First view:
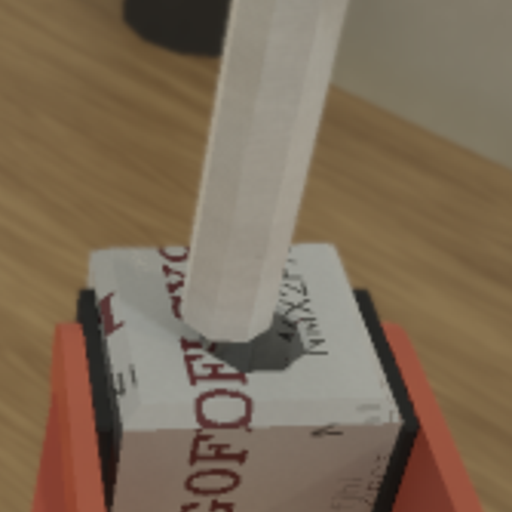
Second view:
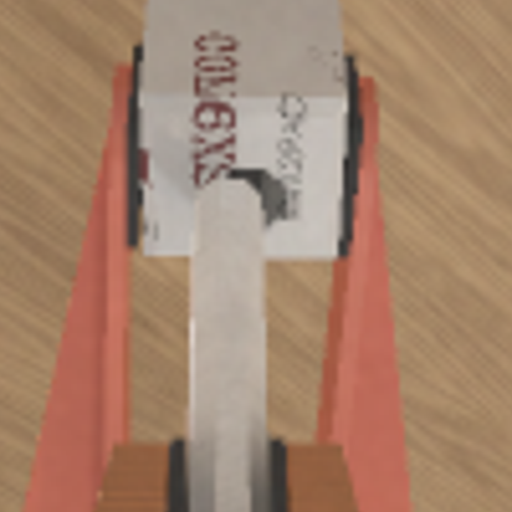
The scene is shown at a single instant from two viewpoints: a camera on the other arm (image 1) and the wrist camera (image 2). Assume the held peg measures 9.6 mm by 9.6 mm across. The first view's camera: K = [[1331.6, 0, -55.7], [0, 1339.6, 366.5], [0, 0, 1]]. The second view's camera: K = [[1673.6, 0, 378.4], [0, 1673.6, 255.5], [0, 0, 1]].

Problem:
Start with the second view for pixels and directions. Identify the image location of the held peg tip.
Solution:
(227, 203)
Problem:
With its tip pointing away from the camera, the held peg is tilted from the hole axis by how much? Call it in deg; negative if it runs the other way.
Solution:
0
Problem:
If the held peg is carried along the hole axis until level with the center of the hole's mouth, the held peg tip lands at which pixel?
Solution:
(228, 195)
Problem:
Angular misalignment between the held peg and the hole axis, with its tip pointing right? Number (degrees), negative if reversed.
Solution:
0
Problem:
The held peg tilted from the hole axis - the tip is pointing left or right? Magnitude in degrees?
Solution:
0 degrees
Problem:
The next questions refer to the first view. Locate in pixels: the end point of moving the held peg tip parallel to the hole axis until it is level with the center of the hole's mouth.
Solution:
(222, 327)
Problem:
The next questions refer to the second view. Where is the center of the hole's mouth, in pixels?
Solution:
(249, 201)
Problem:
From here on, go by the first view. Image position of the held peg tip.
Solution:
(225, 313)
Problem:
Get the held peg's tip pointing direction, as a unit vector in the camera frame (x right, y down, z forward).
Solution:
[-0.01, 0.72, 0.70]
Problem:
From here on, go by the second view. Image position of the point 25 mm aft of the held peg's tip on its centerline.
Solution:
(227, 313)
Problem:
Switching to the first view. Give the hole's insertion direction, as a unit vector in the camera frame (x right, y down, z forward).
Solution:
[0.00, 0.72, 0.70]
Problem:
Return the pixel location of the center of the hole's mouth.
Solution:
(252, 333)
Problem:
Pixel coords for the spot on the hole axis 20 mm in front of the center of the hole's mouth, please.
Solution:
(285, 188)
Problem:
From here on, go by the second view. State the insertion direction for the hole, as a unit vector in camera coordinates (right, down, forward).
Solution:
[-0.06, -0.63, 0.78]
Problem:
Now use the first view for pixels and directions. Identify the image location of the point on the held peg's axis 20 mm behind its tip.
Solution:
(255, 165)
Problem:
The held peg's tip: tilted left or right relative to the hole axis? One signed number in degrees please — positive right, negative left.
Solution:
0
